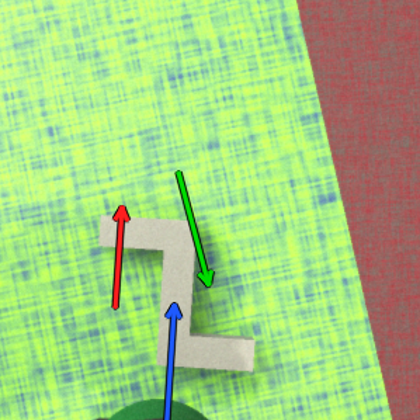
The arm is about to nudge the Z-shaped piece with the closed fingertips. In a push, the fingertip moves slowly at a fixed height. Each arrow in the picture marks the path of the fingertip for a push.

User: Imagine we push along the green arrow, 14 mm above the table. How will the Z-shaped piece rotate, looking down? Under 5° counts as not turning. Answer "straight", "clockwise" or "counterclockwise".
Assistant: clockwise
